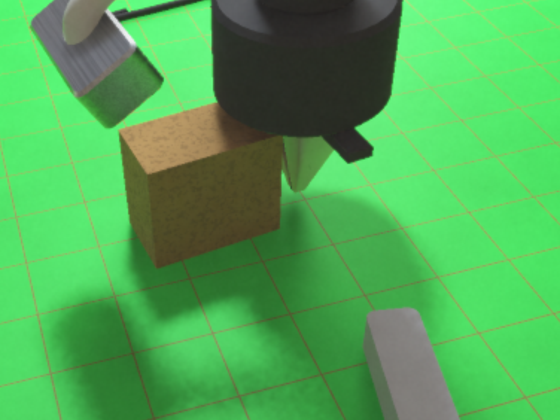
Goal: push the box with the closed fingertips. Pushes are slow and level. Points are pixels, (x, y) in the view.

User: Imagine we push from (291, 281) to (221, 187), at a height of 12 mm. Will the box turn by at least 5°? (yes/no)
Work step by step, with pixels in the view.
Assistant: In the view, it goes mostly up.
The center of mass is at (201, 180). Projected to the push's height, it's at (202, 206).
The push's line passes right of the center of mass.
Pushing up, right of the center of mass, turns it counterclockwise.
Answer: yes
